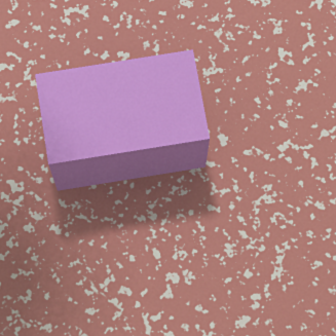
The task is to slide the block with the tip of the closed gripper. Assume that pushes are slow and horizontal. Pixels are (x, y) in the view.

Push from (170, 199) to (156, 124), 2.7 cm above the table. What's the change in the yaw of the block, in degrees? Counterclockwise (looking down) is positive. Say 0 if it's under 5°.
28
